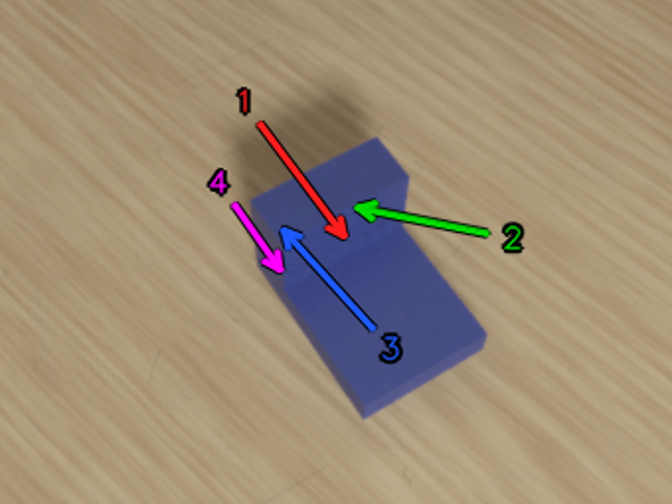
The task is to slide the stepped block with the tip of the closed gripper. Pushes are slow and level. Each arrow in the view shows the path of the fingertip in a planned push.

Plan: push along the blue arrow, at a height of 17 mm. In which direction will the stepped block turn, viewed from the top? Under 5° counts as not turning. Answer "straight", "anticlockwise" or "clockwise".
clockwise
